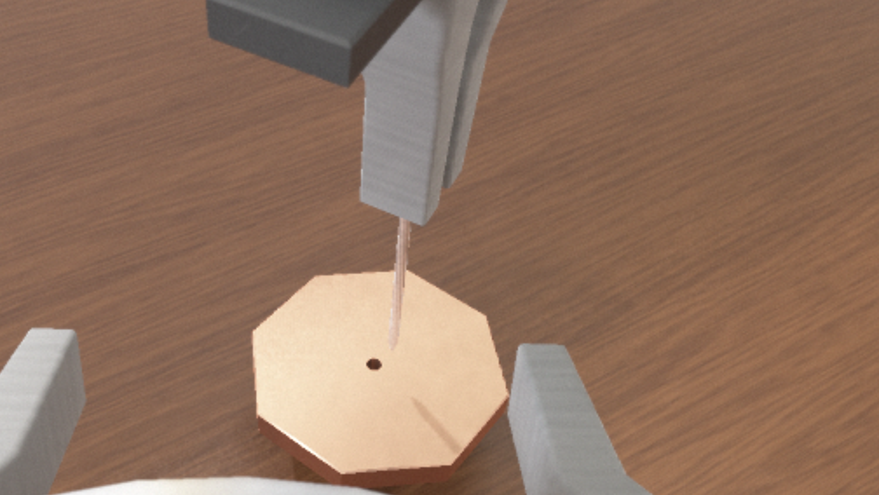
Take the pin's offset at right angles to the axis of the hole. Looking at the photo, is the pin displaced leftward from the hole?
No

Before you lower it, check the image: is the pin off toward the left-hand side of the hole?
No

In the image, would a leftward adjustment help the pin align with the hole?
Yes

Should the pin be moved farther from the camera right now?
Yes

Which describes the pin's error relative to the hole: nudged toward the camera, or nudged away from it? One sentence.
It's nudged toward the camera.

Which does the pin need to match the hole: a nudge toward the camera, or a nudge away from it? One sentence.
It needs a nudge away from the camera.

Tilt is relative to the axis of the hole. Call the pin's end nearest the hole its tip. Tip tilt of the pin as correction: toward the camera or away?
As correction, the tip should be tilted 2° away from the camera.

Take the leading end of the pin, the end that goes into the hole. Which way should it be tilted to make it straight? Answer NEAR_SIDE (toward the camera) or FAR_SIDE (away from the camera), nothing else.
FAR_SIDE
